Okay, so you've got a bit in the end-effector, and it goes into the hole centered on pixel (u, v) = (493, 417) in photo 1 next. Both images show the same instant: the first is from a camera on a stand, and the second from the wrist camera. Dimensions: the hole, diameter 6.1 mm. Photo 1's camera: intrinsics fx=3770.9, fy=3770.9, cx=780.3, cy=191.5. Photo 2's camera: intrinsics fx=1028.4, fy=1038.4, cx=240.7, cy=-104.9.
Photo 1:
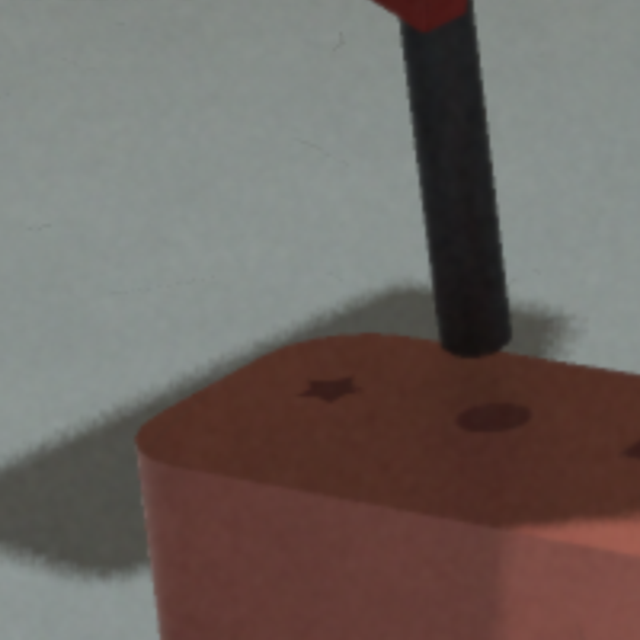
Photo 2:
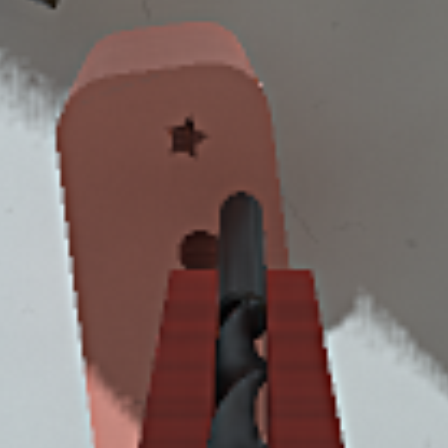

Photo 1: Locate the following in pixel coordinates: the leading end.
[476, 345]

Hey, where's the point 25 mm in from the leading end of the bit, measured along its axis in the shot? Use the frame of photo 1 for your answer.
[441, 53]

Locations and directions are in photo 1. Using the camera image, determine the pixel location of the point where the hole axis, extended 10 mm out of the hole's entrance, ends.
[482, 297]

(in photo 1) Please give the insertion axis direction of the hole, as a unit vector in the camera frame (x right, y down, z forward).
[0.06, 0.95, 0.32]

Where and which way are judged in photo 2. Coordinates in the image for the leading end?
[241, 212]

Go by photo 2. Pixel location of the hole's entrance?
[199, 252]

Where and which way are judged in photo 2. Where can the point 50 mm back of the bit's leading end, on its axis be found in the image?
[241, 412]

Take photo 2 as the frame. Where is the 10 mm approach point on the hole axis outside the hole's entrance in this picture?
[202, 280]

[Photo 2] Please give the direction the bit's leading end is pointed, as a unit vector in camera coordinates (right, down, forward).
[0.00, -0.04, 1.00]

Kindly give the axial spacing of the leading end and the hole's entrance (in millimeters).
3 mm

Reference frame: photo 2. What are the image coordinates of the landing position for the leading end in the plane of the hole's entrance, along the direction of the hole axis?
[239, 205]

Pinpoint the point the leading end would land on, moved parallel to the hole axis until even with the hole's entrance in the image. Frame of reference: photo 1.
[479, 380]

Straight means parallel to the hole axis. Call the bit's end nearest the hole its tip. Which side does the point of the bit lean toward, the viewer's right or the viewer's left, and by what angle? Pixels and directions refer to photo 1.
The viewer's right, 2°

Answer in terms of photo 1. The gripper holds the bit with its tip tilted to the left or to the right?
The tip is tilted to the right.

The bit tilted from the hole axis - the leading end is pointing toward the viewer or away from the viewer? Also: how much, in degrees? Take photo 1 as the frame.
away, 4°

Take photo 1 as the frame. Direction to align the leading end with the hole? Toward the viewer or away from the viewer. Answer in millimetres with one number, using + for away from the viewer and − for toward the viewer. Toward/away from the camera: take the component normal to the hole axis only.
-8

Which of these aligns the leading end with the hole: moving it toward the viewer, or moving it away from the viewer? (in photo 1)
toward
